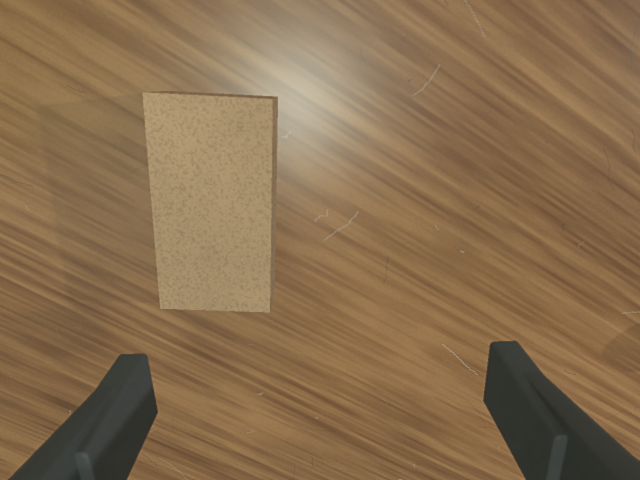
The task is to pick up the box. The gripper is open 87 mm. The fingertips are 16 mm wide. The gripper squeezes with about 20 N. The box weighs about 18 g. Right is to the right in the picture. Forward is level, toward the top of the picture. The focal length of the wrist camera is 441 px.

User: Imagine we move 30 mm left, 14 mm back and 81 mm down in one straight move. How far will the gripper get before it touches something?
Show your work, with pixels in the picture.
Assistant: Path of the gripper's tip: [320, 378] to [248, 290]
Height above the table: 73 mm to -8 mm
After 80 mm, a finger hits the table at [354, 272].
Answer: About 80 mm

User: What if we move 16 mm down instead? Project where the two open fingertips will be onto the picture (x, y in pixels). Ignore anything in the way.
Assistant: [171, 348] and [465, 338]

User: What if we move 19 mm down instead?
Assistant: [174, 344] and [462, 334]
